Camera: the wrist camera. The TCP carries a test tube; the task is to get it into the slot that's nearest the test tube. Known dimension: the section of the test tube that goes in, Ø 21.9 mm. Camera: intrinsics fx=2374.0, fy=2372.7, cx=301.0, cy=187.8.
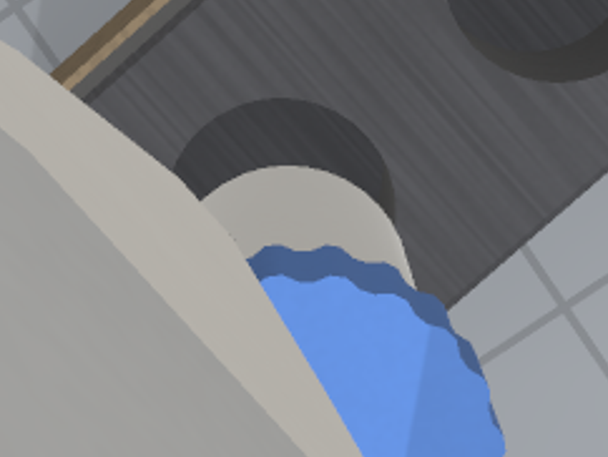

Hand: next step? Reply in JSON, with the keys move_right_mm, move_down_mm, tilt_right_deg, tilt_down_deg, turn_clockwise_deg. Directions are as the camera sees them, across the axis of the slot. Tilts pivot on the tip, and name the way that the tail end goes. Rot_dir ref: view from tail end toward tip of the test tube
{"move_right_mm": -0.3, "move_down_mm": -0.3, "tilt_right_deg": 0, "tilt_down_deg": 0, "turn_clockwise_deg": 0}
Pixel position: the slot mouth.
[280, 212]
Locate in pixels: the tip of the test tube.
[287, 282]
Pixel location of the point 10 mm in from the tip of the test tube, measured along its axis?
[289, 308]
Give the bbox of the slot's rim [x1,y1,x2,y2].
[164, 98, 395, 324]
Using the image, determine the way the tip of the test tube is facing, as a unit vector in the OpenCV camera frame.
[-0.02, -0.19, 0.98]
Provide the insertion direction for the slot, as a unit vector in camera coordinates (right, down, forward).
[-0.02, -0.18, 0.98]
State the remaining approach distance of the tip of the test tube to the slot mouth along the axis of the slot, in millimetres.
Can't tell exactly when looking along the axis: probably 13 to 39 mm. A side view would help.
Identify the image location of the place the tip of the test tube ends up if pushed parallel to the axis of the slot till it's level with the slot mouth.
[283, 215]
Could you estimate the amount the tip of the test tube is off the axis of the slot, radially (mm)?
0
